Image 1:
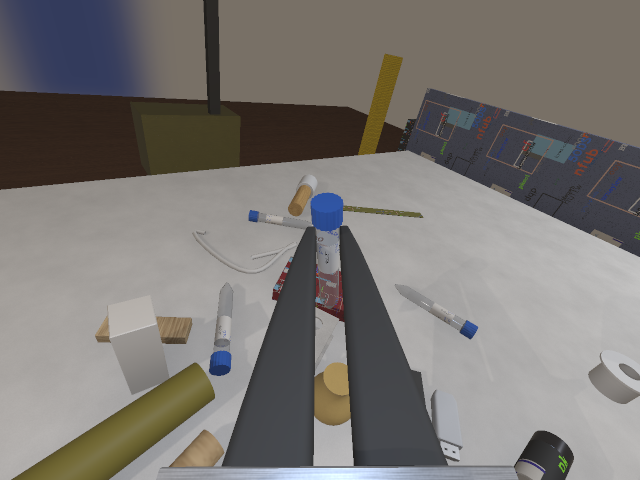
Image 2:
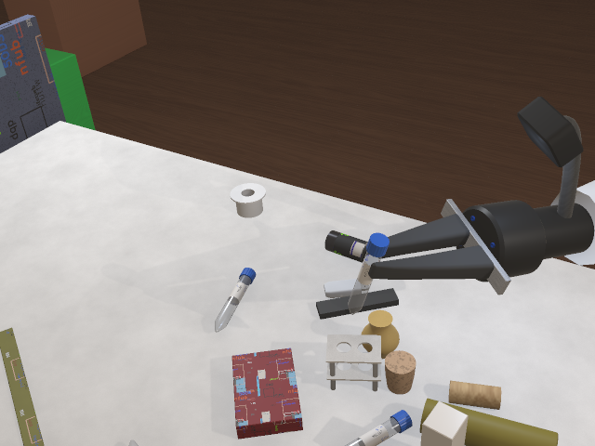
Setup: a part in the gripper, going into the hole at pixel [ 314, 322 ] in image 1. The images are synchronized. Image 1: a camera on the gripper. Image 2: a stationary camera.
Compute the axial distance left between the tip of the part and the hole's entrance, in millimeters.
34.4 mm
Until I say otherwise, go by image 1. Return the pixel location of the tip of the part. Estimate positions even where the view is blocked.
[329, 307]
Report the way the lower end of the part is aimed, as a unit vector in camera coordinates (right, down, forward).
[0.04, 0.71, 0.71]
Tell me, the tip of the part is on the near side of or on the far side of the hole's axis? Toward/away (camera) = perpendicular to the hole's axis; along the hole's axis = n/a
Near side
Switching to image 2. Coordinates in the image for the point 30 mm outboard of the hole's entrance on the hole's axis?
[343, 324]
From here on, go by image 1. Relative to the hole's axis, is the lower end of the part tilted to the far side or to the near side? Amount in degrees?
Far side, 12 deg
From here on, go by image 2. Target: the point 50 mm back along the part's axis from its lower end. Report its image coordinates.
[365, 278]
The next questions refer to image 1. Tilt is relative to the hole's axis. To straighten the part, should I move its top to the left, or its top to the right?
Top to the right
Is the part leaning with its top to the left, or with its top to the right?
Top to the left
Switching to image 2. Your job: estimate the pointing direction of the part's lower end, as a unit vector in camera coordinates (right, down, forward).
[-0.18, 0.71, 0.68]
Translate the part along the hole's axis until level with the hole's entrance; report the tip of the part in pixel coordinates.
[352, 339]
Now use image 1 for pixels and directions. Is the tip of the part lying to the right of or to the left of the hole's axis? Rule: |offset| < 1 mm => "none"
Right
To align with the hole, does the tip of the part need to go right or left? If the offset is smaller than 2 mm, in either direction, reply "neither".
Left
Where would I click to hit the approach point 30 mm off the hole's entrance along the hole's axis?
[321, 298]
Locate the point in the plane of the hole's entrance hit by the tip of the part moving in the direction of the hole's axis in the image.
[321, 335]
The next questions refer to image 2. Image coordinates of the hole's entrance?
[343, 347]
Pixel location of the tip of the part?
[351, 313]
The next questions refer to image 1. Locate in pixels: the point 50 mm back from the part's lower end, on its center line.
[328, 264]
